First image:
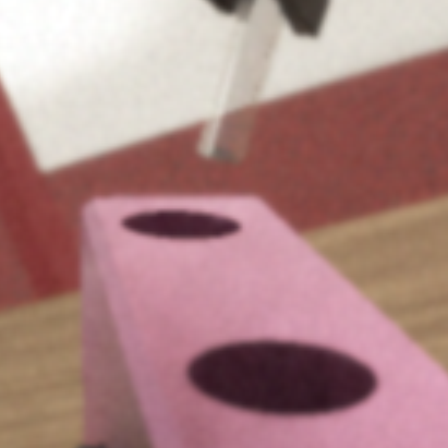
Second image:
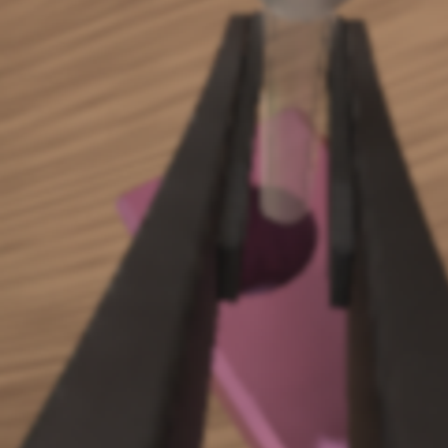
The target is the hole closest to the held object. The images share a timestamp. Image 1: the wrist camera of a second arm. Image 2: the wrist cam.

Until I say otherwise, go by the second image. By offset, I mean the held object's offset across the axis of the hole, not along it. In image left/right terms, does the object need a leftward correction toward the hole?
Yes
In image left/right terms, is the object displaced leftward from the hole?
No
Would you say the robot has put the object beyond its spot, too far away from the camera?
No
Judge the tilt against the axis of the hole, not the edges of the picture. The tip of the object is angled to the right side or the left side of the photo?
It is angled to the left side.
